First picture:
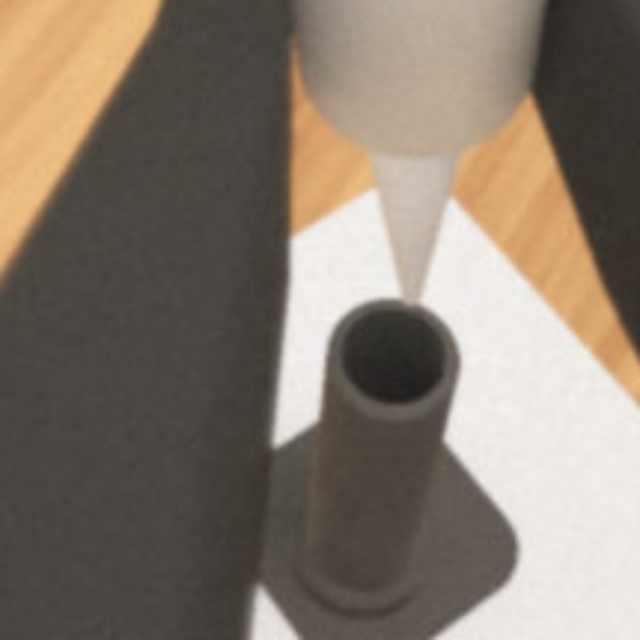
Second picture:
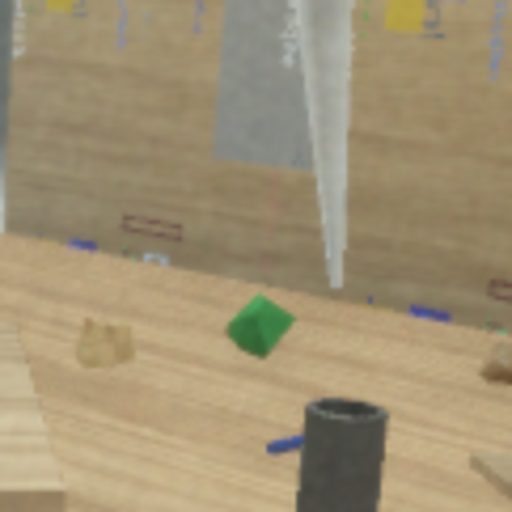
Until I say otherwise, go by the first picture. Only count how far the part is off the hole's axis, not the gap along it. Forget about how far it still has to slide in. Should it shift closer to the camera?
No
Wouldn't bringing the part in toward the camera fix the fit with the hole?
No
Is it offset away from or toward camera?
Toward
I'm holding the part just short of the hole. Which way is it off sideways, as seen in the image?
Right.
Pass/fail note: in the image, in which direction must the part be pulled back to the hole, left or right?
Left
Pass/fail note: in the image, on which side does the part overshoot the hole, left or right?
Right
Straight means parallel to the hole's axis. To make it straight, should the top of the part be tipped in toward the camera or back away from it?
It should be tipped 9 degrees back away from the camera.
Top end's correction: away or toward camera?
away
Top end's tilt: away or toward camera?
toward
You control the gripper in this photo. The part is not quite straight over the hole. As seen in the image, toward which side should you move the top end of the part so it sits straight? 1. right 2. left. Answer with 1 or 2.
1
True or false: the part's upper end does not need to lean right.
false
